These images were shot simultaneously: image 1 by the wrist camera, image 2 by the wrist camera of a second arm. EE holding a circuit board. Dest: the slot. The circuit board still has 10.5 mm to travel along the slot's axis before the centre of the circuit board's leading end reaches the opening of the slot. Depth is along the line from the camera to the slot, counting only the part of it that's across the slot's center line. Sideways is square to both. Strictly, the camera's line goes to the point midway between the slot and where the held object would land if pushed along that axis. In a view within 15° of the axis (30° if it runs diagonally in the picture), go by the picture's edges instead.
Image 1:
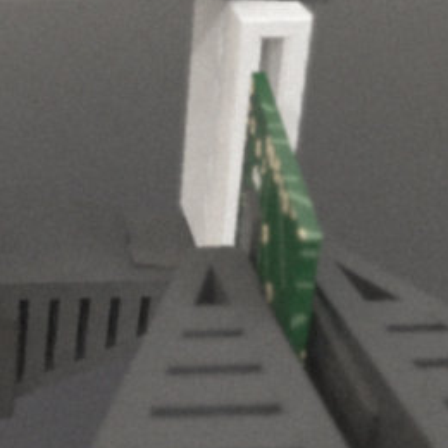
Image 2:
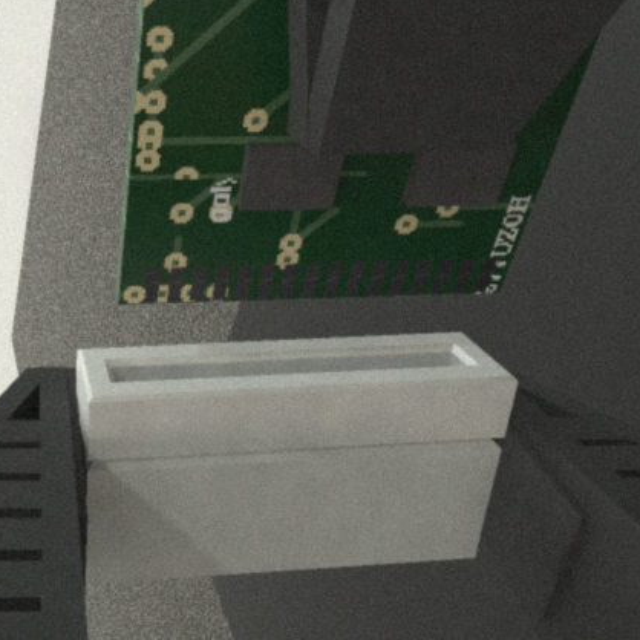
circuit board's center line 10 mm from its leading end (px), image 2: (331, 197)
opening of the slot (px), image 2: (290, 362)
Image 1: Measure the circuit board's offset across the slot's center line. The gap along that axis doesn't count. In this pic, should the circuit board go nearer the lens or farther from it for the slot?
Farther
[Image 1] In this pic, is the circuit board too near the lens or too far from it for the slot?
Too near
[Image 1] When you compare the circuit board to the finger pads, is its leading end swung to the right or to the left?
right
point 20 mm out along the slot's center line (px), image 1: (315, 259)
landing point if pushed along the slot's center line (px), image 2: (295, 394)
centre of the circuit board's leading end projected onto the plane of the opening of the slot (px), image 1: (221, 156)
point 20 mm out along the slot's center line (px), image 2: (313, 174)
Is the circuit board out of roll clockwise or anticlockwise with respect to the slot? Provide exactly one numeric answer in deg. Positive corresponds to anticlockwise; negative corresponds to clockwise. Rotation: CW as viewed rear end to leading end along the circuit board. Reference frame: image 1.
0
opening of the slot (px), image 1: (260, 165)
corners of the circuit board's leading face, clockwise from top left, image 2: (114, 295), (488, 283), (498, 294), (117, 306)
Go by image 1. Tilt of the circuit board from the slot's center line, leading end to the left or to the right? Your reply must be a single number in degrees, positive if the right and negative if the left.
8
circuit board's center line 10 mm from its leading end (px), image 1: (255, 252)
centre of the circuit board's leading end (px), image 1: (244, 200)
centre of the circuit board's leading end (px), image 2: (308, 294)
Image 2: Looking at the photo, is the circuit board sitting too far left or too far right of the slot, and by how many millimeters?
Too far right, 0.9 mm
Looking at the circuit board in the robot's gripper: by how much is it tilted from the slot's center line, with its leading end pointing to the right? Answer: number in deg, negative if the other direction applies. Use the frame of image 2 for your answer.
-5
